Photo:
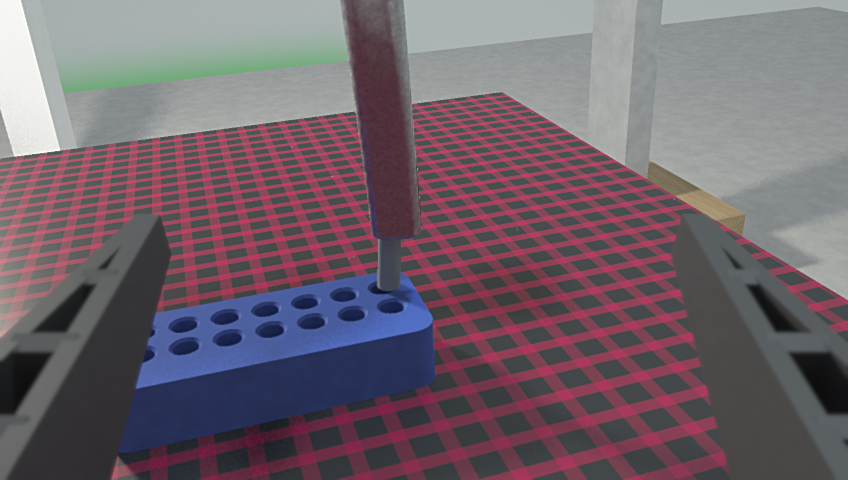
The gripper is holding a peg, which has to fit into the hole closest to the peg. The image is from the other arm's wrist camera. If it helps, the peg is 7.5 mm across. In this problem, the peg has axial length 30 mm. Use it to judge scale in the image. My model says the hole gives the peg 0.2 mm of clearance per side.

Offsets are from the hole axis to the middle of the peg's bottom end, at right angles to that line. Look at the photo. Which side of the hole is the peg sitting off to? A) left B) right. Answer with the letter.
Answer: B

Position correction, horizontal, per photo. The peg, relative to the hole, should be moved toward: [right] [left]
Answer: Left

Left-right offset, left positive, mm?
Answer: -2.3 mm

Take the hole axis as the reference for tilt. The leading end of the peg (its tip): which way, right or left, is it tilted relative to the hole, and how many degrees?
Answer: Left, 5°
